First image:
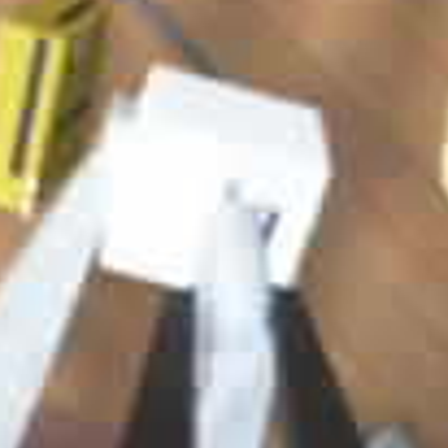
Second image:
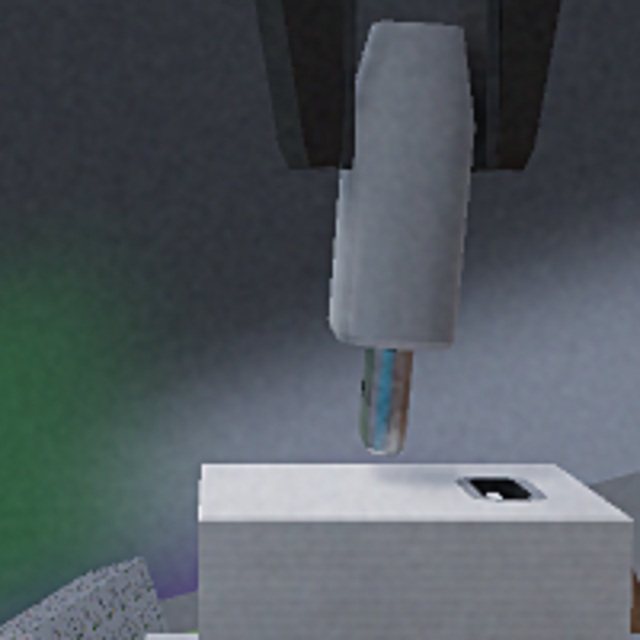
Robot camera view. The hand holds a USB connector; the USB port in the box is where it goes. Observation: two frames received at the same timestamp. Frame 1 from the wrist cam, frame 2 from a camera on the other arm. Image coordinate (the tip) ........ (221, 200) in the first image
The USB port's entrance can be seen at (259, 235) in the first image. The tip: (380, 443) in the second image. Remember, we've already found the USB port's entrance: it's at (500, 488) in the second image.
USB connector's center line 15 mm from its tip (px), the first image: (230, 279)
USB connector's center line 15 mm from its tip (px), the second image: (400, 214)
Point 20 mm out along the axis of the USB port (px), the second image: (505, 168)
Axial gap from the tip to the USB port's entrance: 2.3 mm
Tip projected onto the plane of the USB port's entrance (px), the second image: (380, 477)
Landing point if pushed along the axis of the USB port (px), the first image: (220, 190)

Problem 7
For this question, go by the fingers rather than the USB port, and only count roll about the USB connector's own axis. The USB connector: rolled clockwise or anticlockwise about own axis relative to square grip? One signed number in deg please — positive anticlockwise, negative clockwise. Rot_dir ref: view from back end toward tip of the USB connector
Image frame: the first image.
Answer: -17

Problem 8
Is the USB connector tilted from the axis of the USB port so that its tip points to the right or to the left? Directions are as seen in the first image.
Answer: Left

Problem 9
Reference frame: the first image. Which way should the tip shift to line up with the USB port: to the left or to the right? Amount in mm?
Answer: 4.7 mm right

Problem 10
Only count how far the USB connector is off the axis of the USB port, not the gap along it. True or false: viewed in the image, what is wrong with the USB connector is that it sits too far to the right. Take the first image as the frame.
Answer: False

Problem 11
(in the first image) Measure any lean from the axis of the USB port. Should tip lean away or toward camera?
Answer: away

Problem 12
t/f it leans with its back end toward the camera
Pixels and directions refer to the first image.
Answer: false

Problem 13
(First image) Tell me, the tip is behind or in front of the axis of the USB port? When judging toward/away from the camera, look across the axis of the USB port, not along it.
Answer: In front

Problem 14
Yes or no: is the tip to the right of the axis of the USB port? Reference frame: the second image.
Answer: No

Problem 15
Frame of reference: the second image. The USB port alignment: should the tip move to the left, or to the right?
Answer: Right

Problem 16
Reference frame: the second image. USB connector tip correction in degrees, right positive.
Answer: 4
